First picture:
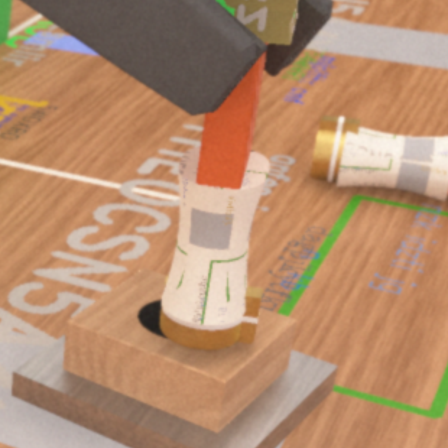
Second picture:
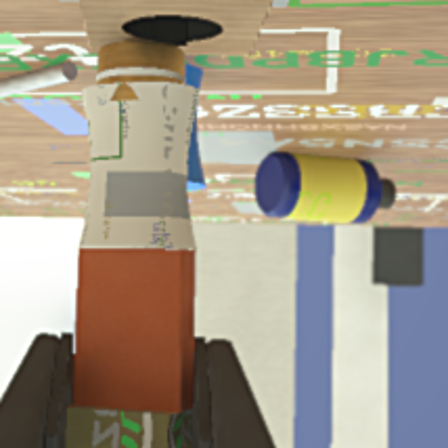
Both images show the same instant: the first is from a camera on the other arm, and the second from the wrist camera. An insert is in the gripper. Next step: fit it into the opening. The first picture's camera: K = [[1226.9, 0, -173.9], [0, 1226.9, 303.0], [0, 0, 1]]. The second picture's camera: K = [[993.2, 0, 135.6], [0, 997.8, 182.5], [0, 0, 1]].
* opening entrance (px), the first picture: (181, 319)
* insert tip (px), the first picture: (199, 330)
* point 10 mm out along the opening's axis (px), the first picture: (186, 277)
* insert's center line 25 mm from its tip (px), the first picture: (216, 218)
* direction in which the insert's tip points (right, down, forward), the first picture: [0.02, 0.87, 0.49]
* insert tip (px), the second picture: (141, 51)
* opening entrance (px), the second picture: (172, 29)
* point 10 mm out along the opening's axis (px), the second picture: (170, 85)
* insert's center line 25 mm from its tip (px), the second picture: (137, 189)
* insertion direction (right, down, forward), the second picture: [0.03, -0.99, 0.11]
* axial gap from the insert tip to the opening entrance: 2 mm
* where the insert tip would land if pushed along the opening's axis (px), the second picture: (141, 38)
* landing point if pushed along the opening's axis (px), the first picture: (198, 340)
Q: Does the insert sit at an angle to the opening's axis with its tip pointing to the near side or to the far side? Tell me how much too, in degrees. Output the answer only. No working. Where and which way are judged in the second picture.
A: 0.1 degrees to the near side
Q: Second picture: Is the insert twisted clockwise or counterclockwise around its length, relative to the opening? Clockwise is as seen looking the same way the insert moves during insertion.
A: counterclockwise
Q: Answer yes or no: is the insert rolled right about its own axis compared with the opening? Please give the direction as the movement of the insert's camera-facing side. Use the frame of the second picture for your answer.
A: no
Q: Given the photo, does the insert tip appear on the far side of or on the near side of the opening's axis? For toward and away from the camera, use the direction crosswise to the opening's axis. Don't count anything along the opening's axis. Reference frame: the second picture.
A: far side
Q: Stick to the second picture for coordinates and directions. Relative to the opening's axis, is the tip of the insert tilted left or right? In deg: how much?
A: 0.4 degrees left
